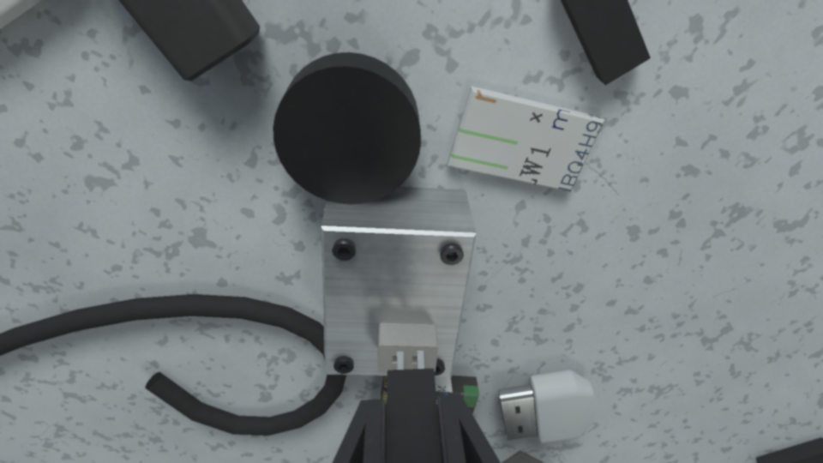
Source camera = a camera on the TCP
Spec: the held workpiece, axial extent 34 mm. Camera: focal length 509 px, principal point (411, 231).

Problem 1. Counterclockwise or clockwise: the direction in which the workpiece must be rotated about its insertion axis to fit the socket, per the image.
clockwise
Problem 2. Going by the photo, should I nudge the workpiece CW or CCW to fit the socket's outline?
Nudge it 6.0° CW.
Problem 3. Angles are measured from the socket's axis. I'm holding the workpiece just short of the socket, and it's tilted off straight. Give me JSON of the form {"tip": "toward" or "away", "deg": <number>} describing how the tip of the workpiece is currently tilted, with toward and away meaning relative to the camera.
{"tip": "toward", "deg": 3.0}
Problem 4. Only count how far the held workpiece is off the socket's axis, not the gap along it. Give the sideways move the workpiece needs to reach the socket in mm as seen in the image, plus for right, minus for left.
-0.8 mm
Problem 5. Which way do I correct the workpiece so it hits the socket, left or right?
left
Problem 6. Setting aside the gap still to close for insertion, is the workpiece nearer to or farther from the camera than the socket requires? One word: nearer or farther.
nearer
